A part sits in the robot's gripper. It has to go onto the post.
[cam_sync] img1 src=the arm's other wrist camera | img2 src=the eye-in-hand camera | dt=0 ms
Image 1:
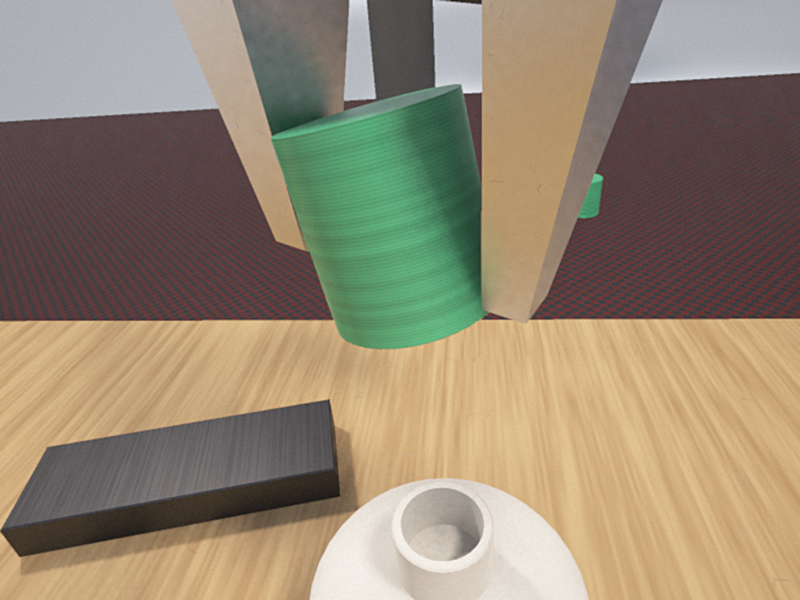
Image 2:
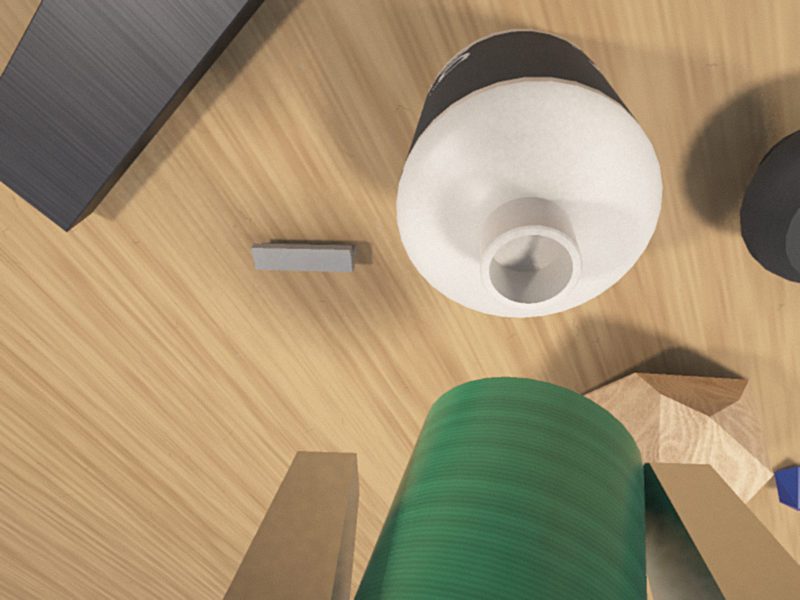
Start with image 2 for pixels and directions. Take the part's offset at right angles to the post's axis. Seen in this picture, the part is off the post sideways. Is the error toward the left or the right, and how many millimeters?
Toward the left, 3.3 mm
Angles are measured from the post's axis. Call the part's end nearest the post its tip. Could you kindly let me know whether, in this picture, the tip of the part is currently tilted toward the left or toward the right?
The tip is tilted toward the right.
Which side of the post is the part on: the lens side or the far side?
the lens side
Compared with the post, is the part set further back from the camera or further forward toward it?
Further forward
